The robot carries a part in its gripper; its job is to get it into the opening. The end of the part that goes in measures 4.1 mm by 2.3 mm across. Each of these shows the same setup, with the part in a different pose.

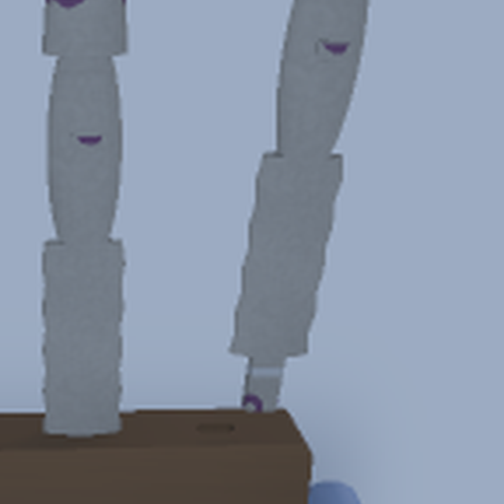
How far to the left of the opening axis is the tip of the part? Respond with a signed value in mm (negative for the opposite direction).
-5

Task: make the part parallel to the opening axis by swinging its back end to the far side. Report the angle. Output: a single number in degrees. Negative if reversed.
5

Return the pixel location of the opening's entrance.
(215, 427)

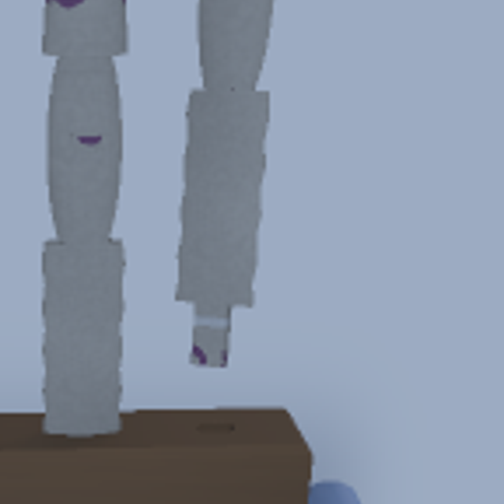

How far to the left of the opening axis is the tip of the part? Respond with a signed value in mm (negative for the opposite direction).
1

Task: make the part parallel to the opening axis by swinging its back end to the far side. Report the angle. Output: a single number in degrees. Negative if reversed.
-10

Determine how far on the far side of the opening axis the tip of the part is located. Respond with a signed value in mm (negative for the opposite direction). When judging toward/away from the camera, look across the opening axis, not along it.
-2

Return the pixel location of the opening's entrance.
(215, 427)

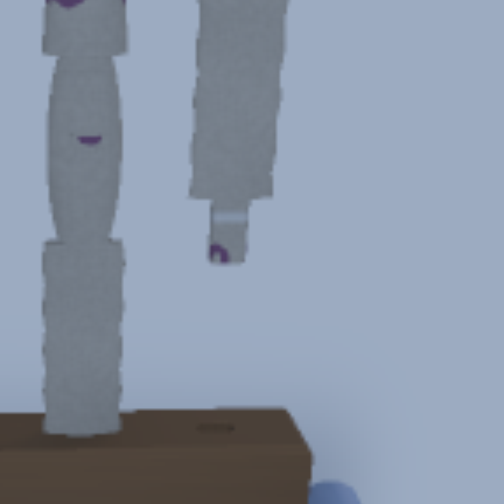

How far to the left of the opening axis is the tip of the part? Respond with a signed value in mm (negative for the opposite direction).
0

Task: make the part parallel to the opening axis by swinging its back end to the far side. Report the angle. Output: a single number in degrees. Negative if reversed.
0

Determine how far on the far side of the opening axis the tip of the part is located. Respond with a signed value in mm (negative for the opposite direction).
0

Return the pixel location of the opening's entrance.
(215, 427)

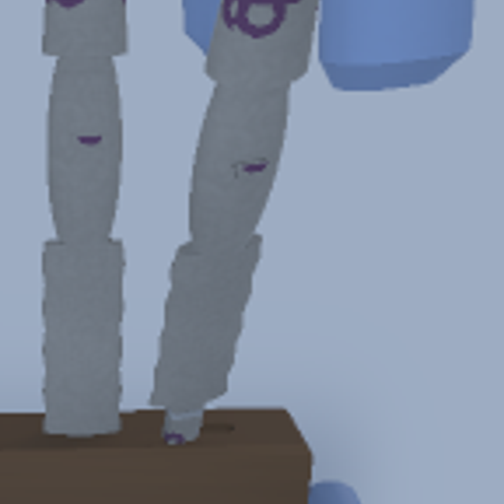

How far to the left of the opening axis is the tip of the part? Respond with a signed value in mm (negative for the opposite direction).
4

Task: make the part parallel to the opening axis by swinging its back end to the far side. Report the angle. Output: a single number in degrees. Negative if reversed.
28

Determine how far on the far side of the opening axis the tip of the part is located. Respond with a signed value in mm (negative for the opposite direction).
-5

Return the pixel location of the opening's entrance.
(215, 427)

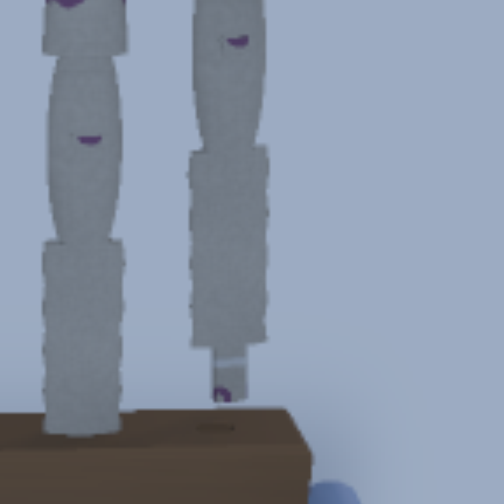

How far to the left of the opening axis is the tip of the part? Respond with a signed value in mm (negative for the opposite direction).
-1

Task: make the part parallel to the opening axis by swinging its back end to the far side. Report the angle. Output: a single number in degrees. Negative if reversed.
-1

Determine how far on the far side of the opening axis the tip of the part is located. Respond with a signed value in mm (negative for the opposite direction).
5

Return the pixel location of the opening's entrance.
(215, 427)

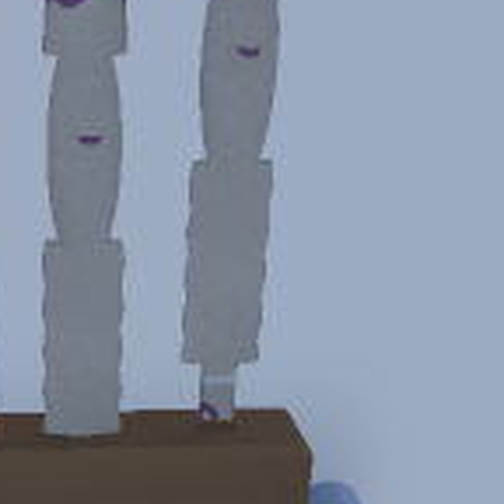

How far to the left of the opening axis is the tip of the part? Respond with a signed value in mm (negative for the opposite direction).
0

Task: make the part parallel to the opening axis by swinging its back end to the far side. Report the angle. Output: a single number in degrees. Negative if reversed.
0

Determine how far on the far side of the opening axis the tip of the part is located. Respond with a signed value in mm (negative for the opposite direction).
0

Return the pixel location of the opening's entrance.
(215, 427)

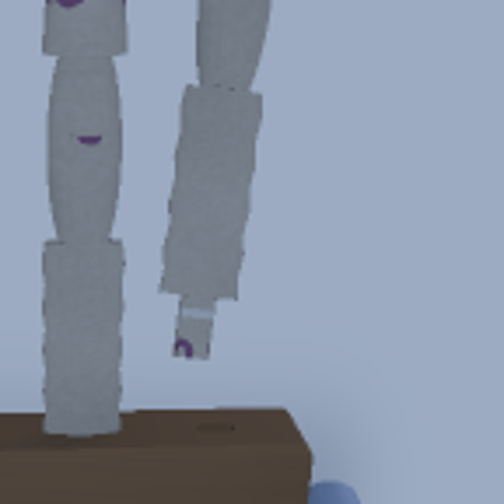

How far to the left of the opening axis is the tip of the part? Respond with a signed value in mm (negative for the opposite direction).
3

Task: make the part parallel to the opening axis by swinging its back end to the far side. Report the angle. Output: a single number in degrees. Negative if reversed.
-18

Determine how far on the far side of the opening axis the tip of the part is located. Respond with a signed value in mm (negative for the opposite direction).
-1

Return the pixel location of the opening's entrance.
(215, 427)
